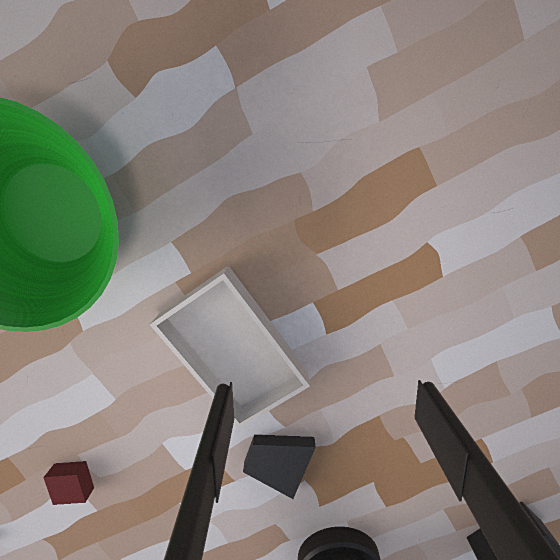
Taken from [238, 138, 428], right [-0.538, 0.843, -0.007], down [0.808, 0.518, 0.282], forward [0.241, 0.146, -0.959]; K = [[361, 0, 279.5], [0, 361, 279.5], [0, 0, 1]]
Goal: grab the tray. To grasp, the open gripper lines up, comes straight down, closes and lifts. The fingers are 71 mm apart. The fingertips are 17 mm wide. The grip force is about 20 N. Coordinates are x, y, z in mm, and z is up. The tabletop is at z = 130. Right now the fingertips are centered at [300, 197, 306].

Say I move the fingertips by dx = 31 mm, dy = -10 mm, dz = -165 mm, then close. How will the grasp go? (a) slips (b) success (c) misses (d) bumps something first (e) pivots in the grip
b
